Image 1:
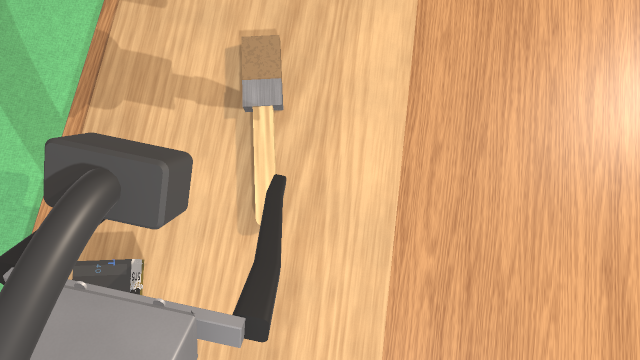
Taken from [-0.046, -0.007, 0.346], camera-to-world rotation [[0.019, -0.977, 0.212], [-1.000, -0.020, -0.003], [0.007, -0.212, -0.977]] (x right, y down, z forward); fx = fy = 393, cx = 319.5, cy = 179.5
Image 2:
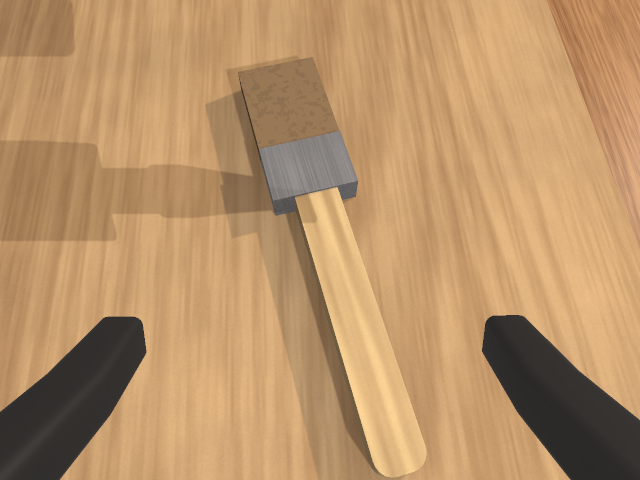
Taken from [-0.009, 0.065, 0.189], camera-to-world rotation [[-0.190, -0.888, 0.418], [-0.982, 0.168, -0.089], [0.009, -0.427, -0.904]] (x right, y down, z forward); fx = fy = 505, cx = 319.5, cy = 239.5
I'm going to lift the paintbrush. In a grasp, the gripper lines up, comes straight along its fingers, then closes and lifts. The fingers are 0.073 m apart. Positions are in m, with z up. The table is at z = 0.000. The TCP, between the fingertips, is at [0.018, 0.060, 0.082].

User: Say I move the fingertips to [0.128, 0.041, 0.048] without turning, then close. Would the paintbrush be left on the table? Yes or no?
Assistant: Yes

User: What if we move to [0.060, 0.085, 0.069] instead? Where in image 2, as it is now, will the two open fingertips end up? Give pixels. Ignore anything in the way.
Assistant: [59, 212] and [332, 212]

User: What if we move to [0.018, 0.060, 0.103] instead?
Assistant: [107, 306] and [520, 305]

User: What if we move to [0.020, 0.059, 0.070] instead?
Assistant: [167, 337] and [471, 336]

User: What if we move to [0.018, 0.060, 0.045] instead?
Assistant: [184, 371] and [444, 369]

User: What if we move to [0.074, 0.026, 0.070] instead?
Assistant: [269, 135] and [521, 135]

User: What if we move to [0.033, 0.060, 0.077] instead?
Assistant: [148, 280] and [456, 279]

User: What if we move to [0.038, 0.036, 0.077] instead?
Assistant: [248, 244] and [546, 243]

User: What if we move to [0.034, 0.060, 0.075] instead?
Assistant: [149, 279] and [453, 278]
